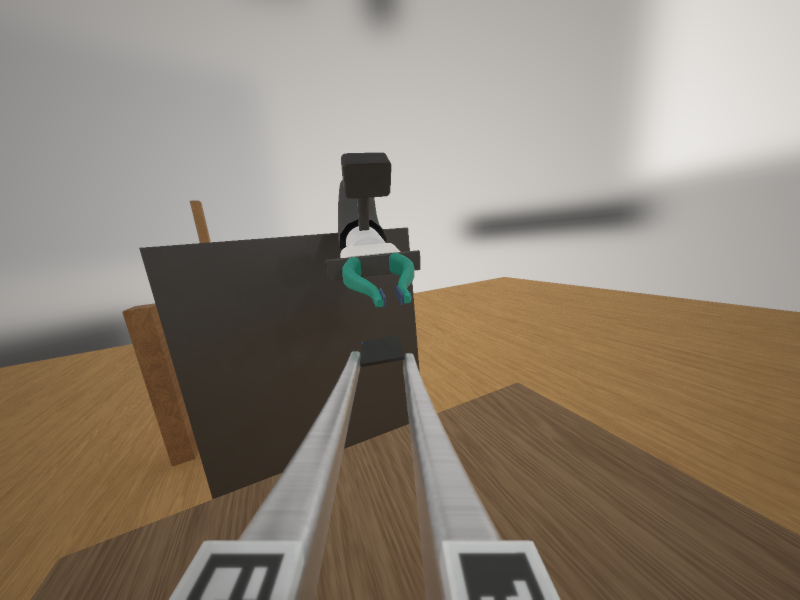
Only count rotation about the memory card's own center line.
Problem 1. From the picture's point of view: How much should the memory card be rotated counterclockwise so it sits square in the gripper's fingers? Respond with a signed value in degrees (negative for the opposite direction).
-12

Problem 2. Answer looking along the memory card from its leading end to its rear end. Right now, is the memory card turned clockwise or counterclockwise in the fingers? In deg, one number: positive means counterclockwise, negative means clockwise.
-12

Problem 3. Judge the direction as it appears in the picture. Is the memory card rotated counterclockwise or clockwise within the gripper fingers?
counterclockwise
